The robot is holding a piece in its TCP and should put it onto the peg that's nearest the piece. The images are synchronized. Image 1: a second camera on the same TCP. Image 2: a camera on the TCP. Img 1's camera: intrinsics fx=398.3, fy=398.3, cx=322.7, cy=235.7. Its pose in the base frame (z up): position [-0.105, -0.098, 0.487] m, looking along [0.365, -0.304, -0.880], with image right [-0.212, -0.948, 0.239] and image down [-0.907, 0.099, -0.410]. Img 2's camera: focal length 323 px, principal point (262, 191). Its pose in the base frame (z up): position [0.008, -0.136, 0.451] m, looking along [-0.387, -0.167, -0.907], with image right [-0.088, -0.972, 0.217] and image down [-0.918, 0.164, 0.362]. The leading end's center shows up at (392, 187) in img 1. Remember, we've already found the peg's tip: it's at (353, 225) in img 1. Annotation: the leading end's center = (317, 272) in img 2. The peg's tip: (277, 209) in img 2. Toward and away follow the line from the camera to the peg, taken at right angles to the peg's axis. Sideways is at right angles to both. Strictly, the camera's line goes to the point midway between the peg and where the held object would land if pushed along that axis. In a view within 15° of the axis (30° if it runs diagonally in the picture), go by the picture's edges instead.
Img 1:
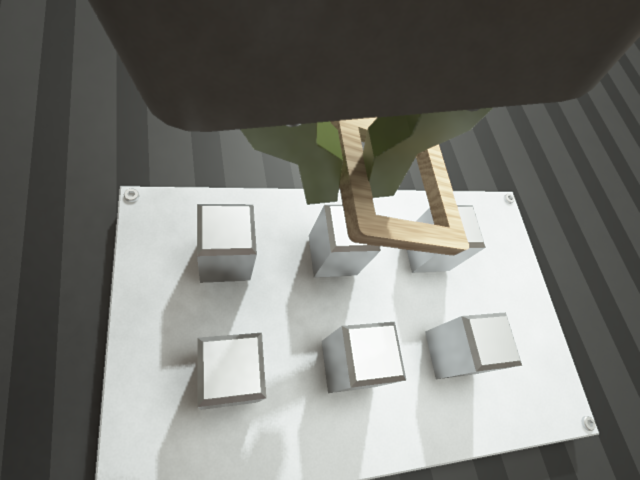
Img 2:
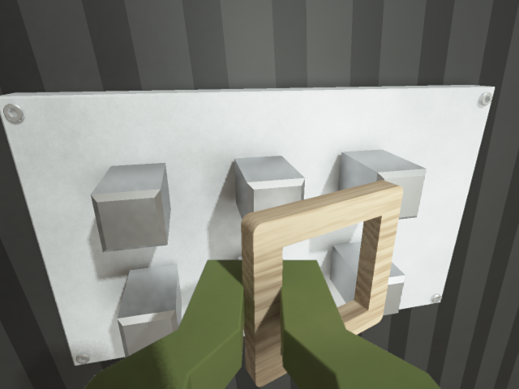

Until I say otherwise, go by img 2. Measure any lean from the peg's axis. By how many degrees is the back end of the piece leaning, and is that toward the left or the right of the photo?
18°, toward the right.

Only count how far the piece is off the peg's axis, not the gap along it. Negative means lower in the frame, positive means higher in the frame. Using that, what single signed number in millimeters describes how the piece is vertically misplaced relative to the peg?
-3 mm

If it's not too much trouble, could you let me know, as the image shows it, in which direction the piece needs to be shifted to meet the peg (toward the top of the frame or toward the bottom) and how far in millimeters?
Toward the top of the frame, 3 mm
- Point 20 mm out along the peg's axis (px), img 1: (370, 201)
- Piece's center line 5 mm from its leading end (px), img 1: (403, 179)
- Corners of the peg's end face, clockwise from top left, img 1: (330, 206), (370, 206), (377, 244), (336, 245)
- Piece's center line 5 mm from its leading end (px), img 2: (330, 282)
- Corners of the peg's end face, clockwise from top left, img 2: (253, 189), (301, 185), (299, 228), (254, 233)
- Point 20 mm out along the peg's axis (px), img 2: (294, 236)
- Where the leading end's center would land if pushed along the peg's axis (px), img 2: (282, 216)
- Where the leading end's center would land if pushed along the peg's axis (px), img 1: (359, 231)
